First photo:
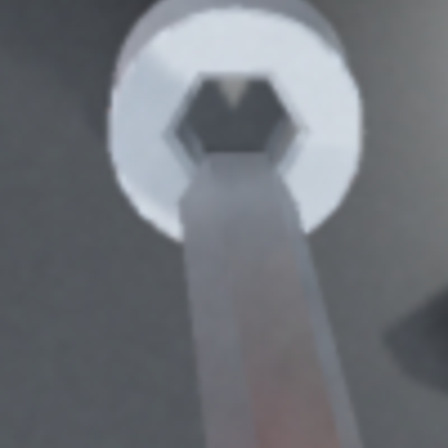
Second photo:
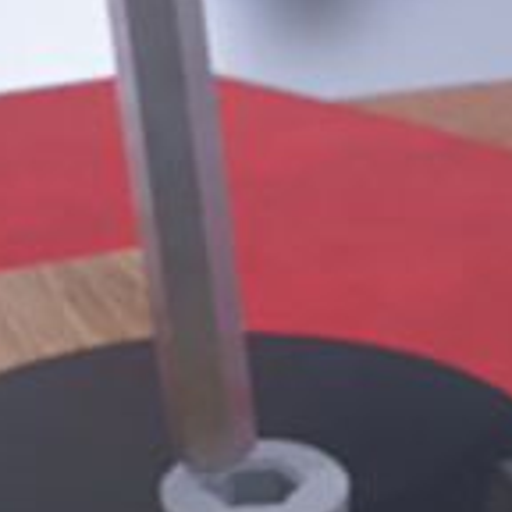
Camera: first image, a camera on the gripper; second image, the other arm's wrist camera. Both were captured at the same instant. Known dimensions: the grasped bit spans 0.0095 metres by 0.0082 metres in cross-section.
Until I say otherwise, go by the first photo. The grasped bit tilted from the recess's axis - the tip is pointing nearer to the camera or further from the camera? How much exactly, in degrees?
2 degrees nearer
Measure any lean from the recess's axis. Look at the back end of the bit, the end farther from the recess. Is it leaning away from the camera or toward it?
Away
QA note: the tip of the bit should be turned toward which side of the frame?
Right
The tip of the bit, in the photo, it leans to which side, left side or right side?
left
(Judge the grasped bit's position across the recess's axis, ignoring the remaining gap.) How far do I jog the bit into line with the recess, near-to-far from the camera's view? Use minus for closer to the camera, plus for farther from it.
-4.8 mm
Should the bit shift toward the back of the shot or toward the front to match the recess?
Toward the front
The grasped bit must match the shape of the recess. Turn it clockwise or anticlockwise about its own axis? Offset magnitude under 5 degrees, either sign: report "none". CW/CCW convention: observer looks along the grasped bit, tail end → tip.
none
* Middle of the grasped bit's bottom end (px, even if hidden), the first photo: x=236, y=199
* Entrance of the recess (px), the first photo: x=236, y=134
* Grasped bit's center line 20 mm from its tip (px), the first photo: x=254, y=292
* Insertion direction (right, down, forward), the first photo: [-0.05, -0.33, 0.94]
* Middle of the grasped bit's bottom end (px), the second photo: x=215, y=456
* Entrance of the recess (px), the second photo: x=253, y=482
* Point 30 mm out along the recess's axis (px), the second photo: x=238, y=216
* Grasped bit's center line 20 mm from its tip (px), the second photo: x=192, y=287
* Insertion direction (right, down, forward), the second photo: [0.07, 0.93, 0.35]
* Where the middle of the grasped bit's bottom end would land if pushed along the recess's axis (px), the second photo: x=216, y=473
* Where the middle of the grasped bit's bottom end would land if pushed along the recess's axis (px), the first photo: x=236, y=192
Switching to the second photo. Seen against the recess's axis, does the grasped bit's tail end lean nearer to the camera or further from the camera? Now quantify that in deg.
1 degree nearer
